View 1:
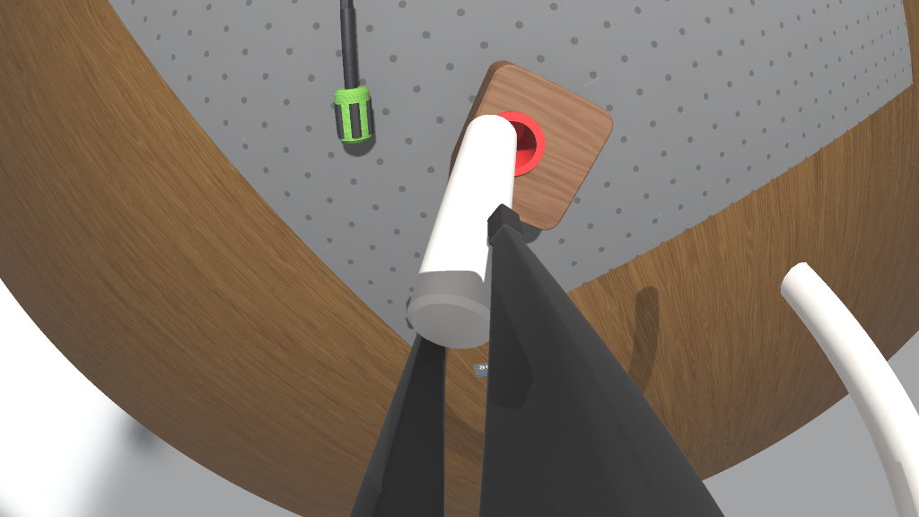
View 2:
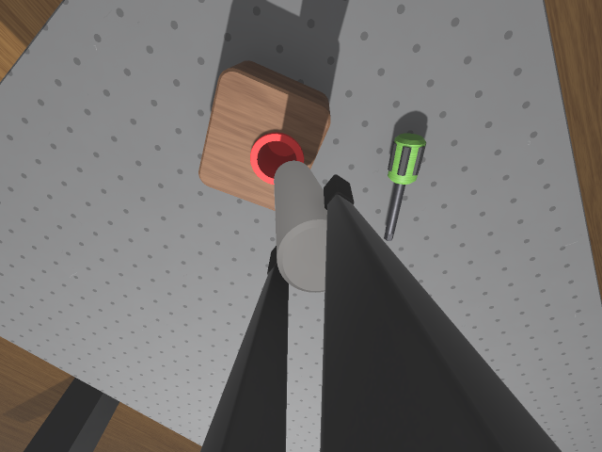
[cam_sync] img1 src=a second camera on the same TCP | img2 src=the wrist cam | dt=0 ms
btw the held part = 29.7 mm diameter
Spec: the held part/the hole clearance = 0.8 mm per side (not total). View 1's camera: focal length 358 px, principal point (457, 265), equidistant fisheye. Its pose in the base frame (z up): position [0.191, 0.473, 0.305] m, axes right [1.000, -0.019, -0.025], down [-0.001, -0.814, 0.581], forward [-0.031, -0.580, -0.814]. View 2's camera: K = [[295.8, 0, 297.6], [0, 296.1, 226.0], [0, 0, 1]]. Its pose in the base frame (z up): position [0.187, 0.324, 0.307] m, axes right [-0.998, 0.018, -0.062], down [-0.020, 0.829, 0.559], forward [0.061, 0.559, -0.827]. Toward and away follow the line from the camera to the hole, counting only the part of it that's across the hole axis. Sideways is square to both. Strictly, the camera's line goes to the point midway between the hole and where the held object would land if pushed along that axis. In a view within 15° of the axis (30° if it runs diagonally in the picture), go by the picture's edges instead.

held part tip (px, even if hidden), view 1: (491, 136)
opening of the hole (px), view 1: (511, 145)
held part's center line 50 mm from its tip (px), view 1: (481, 185)
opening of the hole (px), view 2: (276, 160)
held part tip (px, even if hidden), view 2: (293, 180)
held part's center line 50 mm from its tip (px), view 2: (299, 198)
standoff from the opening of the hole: 14.8 mm
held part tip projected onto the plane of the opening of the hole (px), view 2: (294, 172)
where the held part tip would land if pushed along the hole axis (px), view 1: (489, 130)
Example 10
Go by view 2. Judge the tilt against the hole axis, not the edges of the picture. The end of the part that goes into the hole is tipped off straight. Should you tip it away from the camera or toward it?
toward
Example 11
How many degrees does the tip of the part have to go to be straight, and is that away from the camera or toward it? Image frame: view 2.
14°, toward the camera
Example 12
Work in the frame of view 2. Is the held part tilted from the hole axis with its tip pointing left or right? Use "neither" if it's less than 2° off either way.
left
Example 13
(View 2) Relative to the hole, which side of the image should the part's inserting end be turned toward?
Right
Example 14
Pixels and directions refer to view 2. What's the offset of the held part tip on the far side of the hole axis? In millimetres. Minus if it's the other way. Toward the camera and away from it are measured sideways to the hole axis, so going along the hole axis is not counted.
5.4
